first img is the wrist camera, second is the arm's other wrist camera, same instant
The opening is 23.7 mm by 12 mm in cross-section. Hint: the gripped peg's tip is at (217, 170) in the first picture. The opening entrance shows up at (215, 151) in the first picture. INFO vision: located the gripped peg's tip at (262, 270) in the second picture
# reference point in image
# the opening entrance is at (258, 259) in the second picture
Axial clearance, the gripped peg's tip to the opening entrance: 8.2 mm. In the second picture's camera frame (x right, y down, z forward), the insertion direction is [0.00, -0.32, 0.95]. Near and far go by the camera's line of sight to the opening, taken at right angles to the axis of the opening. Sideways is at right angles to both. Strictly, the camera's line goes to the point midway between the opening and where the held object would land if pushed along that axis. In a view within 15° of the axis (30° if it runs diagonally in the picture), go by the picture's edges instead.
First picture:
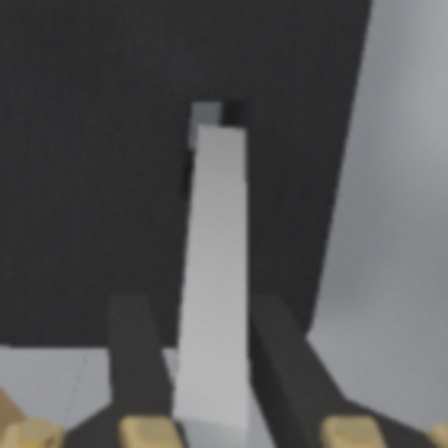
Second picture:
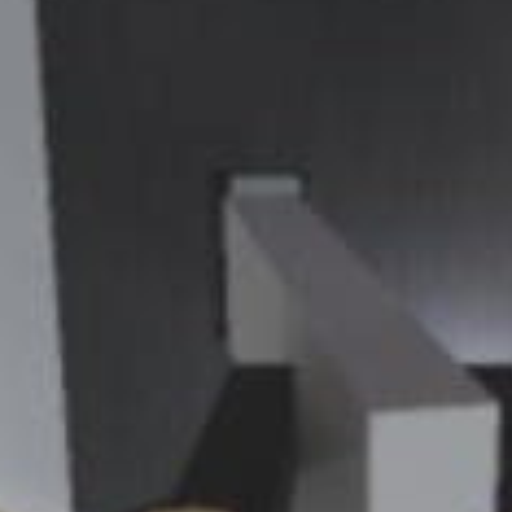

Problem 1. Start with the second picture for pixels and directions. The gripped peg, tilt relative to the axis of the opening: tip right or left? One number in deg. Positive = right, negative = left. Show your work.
Tip at (262, 270)
50 mm back along its center line: (332, 383)
If it were straight, that would be at (220, 384)
The difference has a component of 111.2 px right
At about 9.78 px/mm, that's 111.2 / 9.78 = 11.4 mm
Its rear end leans asin(11.4 / 50) = 13° that way, so its tip points left
=> -13
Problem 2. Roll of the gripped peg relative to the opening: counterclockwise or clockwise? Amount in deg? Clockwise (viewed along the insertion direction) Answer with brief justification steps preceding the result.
Across its tip, its midline runs from (227, 272) to (296, 268)
Matched to the opening, that would run from (227, 272) to (296, 269)
So it's rolled about 0°
=> 0°
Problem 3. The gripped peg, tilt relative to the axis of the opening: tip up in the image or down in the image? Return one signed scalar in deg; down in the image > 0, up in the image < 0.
0
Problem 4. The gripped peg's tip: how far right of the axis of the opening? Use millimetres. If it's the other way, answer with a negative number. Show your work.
Tip at (262, 270), opening at (258, 259)
Gap along the axis ≈ 8.2 mm
Pushed straight in, it lands at (266, 257)
Its miss has a component of 8.7 px right
Scale that way ≈ 6.9 px/mm
Offset = 8.7 / 6.9 = 1.3 mm
=> 1.3
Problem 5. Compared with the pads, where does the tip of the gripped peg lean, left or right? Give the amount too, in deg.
left, 13°
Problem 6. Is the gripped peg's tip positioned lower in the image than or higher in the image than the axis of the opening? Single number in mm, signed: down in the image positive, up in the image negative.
-0.3
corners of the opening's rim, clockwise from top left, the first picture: (193, 104), (247, 105), (235, 196), (184, 195)
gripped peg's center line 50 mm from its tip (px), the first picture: (210, 309)
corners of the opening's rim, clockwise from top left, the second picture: (214, 177), (298, 178), (300, 338), (219, 337)
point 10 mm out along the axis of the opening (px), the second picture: (251, 275)
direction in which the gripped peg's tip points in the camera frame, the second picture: [-0.23, -0.32, 0.92]
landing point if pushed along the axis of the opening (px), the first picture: (209, 152)
